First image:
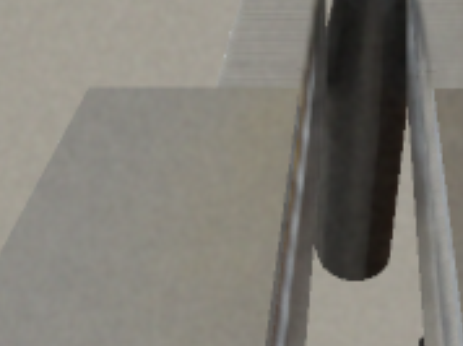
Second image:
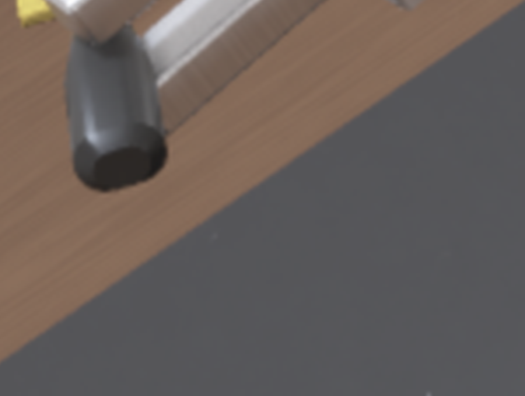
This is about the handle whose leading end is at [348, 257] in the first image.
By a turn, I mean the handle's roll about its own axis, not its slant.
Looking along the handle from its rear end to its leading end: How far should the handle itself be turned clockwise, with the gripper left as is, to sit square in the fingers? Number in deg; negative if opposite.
17
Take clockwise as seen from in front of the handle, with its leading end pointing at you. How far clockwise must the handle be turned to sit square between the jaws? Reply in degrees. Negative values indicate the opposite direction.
-17
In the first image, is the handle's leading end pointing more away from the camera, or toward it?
Away
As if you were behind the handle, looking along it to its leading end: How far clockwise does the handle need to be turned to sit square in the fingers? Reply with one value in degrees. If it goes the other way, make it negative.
17
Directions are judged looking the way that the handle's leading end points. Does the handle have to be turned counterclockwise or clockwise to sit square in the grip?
Clockwise
